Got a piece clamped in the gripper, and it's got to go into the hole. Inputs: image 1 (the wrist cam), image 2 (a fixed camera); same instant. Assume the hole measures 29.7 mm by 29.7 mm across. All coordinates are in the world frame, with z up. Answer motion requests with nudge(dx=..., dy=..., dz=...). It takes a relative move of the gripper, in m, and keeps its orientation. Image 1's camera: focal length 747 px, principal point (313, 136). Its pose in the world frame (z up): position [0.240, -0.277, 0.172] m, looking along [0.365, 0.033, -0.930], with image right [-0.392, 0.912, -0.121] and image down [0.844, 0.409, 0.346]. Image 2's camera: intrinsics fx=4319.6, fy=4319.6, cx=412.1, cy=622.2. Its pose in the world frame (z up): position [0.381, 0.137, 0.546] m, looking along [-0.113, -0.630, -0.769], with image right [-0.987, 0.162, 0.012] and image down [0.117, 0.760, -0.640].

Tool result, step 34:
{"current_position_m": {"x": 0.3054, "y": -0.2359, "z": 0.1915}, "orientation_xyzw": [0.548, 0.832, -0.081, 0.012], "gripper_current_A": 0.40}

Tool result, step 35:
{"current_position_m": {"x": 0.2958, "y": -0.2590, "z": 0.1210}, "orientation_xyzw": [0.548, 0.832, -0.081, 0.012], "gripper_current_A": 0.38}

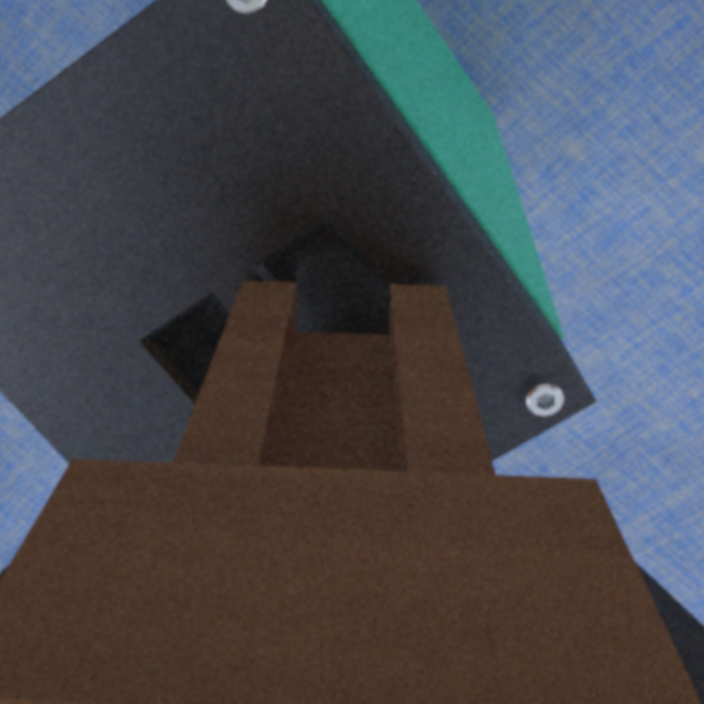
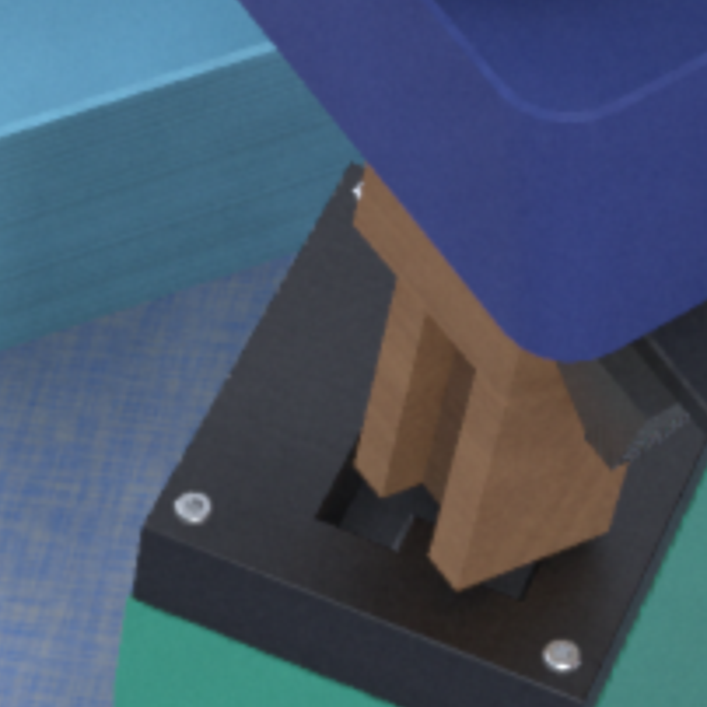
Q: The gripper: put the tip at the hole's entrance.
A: nudge(dx=0.0022, dy=-0.0050, dz=-0.0010)
